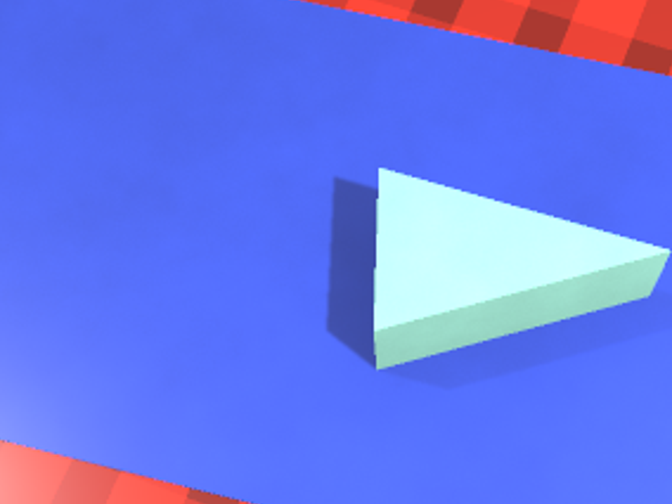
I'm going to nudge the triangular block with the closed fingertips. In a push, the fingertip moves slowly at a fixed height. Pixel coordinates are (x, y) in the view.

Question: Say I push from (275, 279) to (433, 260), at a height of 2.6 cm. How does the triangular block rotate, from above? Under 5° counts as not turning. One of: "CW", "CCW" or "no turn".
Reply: no turn

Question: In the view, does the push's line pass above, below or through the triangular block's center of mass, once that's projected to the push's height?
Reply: Through it

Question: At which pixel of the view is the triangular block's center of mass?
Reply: (471, 272)
